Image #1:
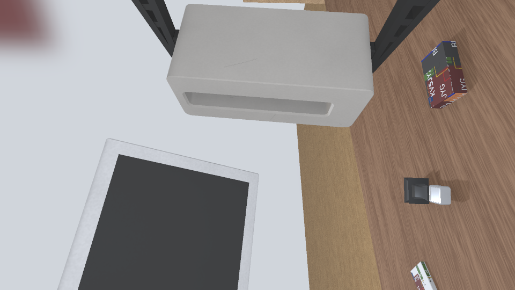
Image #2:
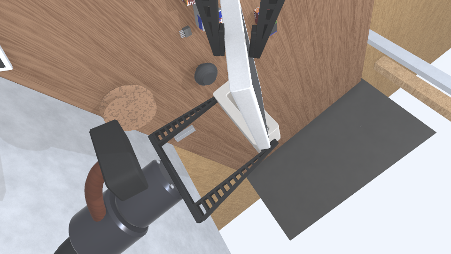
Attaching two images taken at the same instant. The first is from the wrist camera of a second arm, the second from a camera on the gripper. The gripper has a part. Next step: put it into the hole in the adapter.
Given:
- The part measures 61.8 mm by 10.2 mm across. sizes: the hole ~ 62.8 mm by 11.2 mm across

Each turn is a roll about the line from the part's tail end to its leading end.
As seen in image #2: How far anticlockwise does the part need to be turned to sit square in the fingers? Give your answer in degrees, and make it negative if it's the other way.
-10
